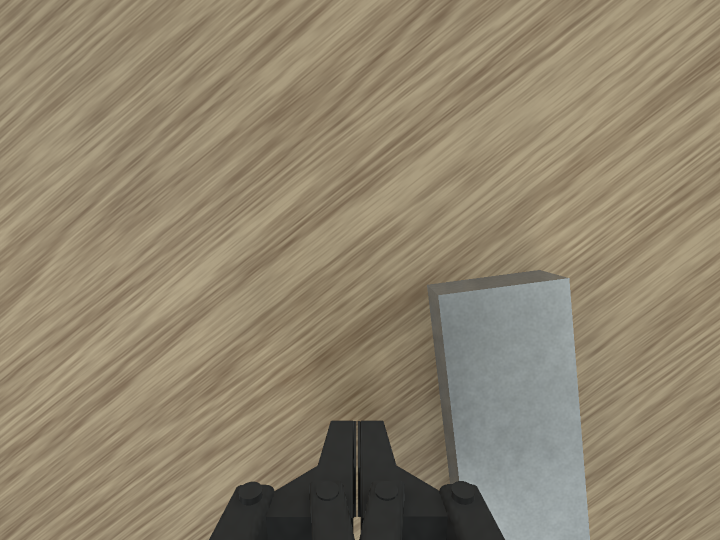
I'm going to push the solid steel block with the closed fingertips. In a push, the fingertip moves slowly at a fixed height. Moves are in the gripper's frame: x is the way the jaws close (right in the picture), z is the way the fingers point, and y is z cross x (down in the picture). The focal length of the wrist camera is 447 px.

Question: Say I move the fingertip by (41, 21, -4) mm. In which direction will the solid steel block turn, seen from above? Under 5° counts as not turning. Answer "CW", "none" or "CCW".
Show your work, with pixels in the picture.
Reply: The push goes from (357, 443) to (511, 521).
In the picture, it goes mostly right.
The center of mass is at (505, 407).
The push's line passes below the center of mass.
Pushing right, below the center of mass, turns it counterclockwise.
Answer: CCW
